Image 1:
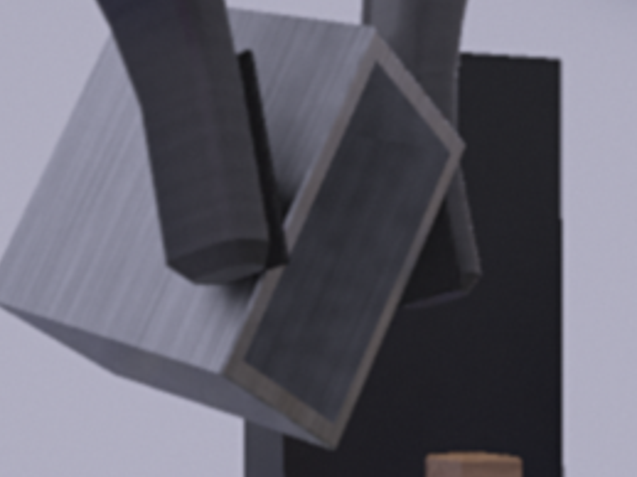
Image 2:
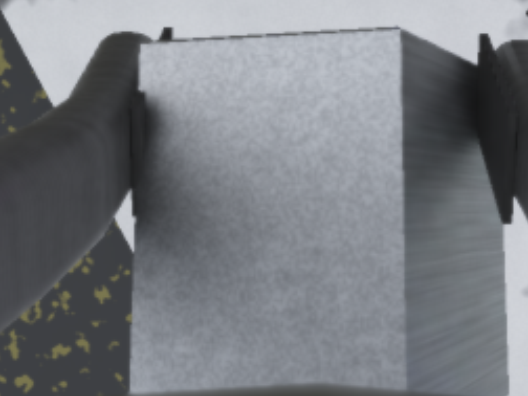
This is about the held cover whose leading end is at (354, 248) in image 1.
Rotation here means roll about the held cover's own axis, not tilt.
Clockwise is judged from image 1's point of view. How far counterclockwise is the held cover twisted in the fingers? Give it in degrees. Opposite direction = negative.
-20
